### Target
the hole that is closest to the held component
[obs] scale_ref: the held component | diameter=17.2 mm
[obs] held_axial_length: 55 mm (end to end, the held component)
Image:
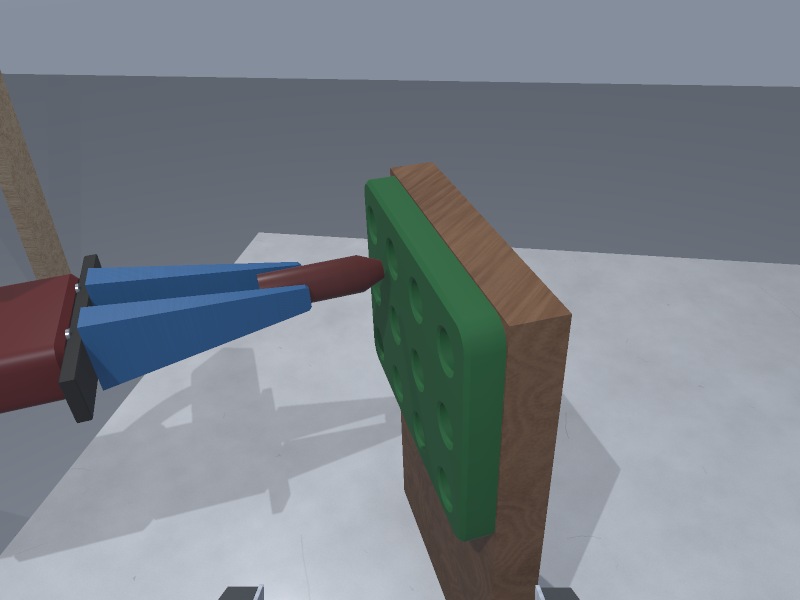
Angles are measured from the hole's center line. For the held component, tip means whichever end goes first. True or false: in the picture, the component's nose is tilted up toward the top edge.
True
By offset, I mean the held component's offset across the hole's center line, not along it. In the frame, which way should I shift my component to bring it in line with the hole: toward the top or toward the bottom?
top
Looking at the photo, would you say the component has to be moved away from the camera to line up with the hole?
No
